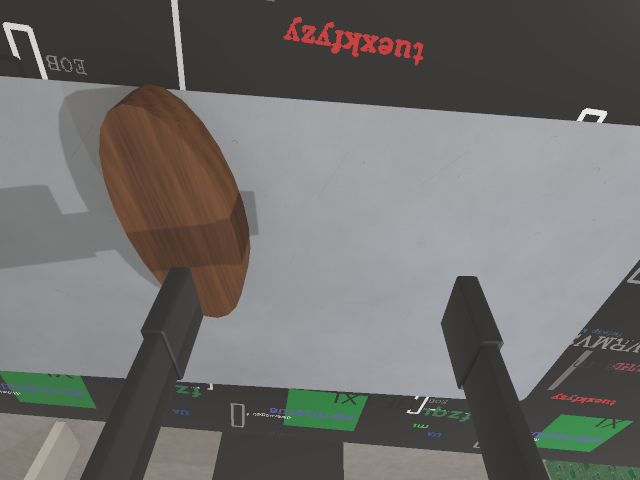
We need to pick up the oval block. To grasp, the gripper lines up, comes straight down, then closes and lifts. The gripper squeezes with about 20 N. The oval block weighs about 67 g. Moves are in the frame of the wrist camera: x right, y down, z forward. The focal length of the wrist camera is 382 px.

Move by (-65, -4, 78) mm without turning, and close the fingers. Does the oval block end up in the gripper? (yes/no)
yes

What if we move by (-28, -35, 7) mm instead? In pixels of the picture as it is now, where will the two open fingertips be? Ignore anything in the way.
(127, 197) and (364, 204)

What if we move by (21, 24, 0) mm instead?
(256, 360) and (507, 368)

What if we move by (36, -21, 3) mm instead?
(300, 232) and (546, 240)

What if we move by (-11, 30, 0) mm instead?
(167, 378) and (417, 387)

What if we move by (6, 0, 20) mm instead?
(227, 286) and (444, 292)

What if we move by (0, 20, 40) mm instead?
(225, 323) and (418, 329)
